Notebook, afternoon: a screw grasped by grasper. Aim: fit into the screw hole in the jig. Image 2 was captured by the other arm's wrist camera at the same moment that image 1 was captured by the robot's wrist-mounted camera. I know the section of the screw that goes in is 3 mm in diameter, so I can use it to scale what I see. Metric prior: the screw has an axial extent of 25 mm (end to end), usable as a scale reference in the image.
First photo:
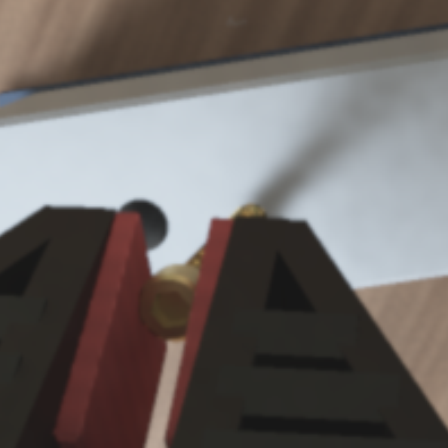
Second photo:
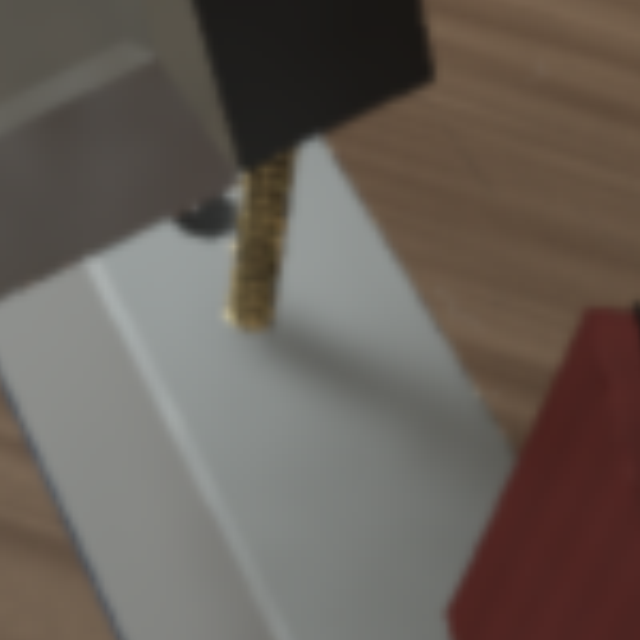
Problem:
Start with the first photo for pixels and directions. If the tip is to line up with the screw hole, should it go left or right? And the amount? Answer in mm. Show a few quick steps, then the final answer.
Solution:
Tip at (251, 219), screw hole at (141, 225)
Gap along the axis ≈ 0.2 mm
Pushed straight in, it lands at (252, 219)
Its miss has a component of 110.7 px right
Scale that way ≈ 11.73 px/mm
Offset = 110.7 / 11.73 = 9.4 mm
Answer: 9.4 mm left
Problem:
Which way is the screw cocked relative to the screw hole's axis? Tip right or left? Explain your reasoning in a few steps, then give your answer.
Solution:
Tip at (251, 219)
20 mm back along its center line: (191, 286)
If it were straight, that would be at (207, 287)
The difference has a component of 16.6 px left
At about 14.51 px/mm, that's 16.6 / 14.51 = 1.1 mm
Its tail end leans asin(1.1 / 20) = 3° that way, so its tip points right
Answer: Right
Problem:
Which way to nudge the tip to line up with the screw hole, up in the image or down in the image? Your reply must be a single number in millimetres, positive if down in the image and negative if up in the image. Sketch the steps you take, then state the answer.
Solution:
Tip at (251, 219), screw hole at (141, 225)
Gap along the axis ≈ 0.2 mm
Pushed straight in, it lands at (252, 219)
Its miss has a component of 5.9 px up in the image
Scale that way ≈ 11.54 px/mm
Offset = 5.9 / 11.54 = 0.5 mm
Answer: +0.5
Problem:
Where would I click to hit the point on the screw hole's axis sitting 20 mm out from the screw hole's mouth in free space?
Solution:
(72, 293)
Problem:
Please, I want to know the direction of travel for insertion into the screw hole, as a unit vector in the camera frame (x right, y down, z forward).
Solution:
[-0.01, -0.33, 0.94]
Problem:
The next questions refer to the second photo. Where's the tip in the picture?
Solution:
(249, 317)
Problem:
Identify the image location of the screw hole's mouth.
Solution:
(204, 213)
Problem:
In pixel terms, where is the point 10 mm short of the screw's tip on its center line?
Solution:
(268, 182)
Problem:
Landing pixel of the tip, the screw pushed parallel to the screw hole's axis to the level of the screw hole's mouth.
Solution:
(249, 319)
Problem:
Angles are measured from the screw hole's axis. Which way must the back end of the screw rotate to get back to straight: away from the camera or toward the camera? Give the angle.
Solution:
Toward the camera, 3°
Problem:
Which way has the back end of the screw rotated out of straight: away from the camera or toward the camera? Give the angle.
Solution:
Away from the camera, 3°
